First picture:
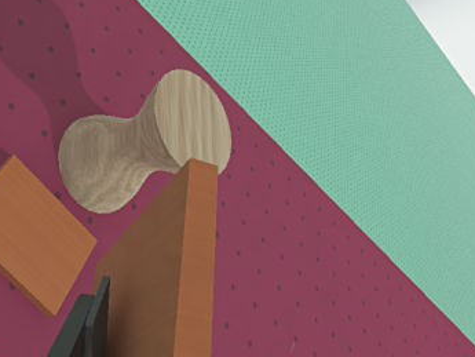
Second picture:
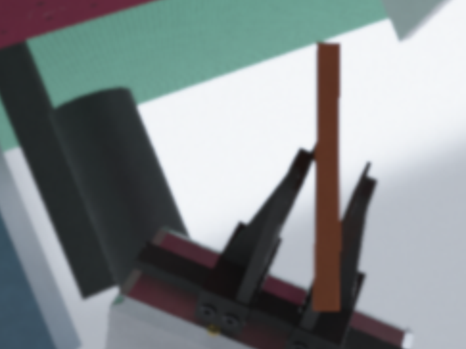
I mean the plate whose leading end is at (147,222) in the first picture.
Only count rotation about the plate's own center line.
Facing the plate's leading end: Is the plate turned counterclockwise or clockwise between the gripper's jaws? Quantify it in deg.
Counterclockwise, 23°
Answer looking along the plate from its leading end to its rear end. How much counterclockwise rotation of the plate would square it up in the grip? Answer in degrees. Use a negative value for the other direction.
-23
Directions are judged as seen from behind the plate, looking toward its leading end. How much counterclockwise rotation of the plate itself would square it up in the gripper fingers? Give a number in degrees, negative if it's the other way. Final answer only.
+23
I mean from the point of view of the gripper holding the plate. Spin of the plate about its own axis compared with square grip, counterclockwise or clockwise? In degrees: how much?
Clockwise, 23°
